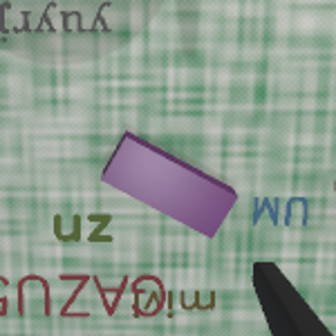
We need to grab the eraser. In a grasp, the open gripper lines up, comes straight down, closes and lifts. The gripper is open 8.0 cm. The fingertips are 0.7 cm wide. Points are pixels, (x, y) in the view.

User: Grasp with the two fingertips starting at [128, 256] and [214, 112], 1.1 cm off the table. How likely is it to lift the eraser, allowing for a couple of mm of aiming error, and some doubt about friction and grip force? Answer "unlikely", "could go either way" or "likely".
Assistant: could go either way
